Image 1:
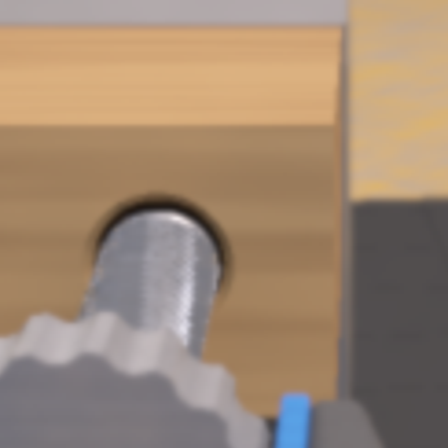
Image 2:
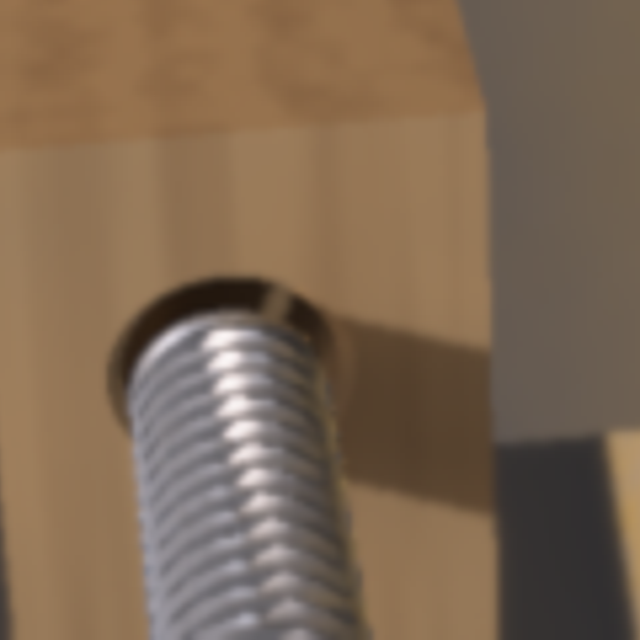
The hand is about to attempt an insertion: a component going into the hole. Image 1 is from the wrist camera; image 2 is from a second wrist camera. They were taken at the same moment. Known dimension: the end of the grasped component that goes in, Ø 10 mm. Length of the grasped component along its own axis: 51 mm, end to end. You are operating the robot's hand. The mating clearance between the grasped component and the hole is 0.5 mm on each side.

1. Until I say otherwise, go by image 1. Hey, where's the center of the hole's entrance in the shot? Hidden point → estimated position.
x=157, y=266

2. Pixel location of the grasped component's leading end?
x=159, y=268

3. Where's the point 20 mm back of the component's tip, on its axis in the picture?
x=131, y=355

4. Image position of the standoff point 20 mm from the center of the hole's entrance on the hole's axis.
x=130, y=352

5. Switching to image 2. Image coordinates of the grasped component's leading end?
x=228, y=387

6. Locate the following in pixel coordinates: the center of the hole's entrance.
x=231, y=375

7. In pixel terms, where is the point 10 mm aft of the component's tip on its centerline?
x=247, y=533

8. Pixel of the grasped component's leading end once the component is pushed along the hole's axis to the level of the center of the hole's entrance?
x=226, y=371

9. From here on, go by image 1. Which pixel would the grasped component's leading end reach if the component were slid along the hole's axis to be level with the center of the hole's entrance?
x=161, y=263

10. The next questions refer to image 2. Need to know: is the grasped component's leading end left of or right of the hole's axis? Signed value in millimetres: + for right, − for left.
-0.2

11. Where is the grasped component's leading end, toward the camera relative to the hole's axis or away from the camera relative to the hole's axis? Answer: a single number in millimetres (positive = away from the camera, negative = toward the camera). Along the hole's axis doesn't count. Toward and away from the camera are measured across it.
-0.3

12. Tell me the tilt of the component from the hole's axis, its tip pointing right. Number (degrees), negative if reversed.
0
